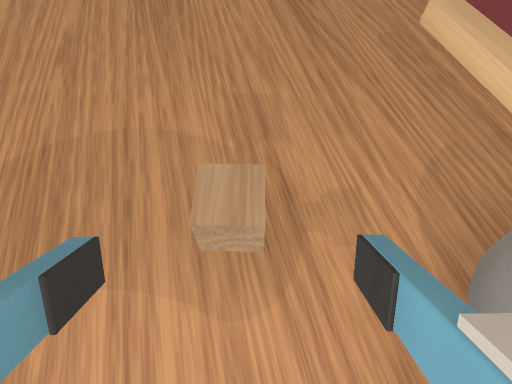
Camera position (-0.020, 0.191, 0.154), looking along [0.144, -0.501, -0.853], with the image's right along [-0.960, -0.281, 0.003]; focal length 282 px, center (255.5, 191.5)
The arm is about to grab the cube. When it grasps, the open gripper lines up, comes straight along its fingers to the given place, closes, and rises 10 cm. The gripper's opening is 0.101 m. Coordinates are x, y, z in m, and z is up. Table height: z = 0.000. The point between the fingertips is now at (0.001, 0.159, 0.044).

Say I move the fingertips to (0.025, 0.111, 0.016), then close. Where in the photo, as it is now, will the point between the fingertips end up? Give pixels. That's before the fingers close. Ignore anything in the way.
(220, 184)

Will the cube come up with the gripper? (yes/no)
yes

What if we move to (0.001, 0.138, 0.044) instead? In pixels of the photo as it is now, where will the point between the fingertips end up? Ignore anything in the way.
(244, 213)

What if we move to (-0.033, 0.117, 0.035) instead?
(325, 202)

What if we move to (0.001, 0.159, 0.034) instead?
(230, 265)

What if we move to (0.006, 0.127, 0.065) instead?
(238, 161)

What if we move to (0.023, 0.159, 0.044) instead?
(178, 243)

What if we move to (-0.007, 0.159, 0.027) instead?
(248, 275)

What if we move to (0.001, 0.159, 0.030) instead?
(231, 268)

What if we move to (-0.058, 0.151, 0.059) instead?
(396, 270)
